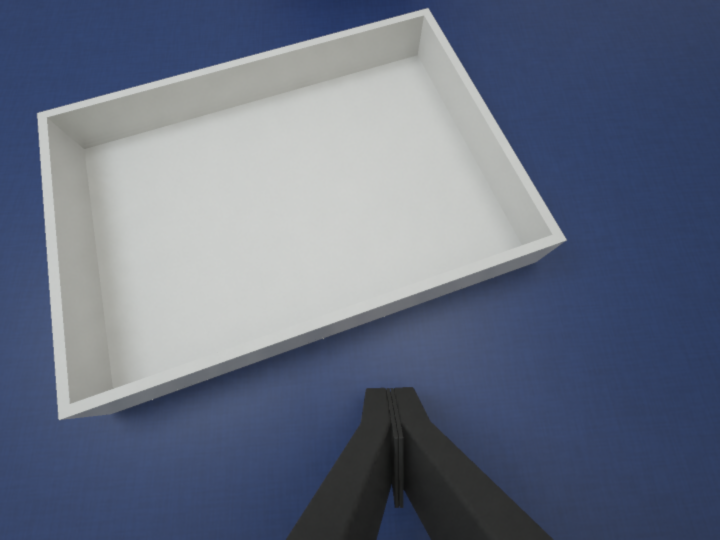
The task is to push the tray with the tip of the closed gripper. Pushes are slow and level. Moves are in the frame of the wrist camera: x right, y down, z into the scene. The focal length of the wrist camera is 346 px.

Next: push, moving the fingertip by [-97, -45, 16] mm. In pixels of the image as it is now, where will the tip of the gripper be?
[164, 298]

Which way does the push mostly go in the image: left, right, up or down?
left

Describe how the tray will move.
It slides, and turns clockwise by about 25° (seen from above).
